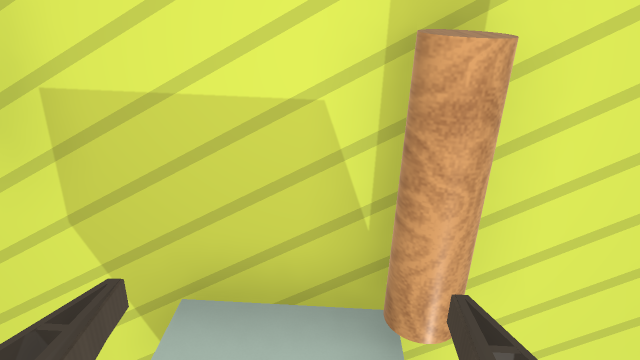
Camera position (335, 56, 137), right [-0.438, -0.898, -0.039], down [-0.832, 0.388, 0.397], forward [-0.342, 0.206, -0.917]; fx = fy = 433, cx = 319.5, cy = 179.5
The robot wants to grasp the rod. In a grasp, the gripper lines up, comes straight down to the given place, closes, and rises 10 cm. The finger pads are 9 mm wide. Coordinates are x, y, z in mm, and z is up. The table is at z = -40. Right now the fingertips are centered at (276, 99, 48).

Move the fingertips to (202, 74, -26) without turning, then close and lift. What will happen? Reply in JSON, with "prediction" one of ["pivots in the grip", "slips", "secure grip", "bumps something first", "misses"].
{"prediction": "secure grip"}

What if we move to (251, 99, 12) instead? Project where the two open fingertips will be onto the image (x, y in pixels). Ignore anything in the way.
(213, 278) and (447, 288)

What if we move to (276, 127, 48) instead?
(42, 327) and (346, 342)

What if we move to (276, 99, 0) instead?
(186, 207) and (417, 217)
